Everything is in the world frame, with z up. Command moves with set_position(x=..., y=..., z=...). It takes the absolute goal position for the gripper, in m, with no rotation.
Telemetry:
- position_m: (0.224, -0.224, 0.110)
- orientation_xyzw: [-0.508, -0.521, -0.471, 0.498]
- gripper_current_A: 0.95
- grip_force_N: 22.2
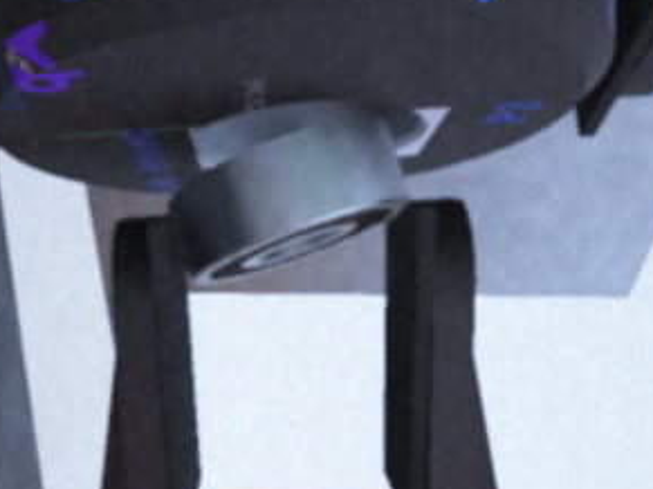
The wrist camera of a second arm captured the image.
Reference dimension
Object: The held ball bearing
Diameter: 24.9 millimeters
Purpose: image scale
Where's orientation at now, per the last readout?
[-0.508, -0.521, -0.471, 0.498]
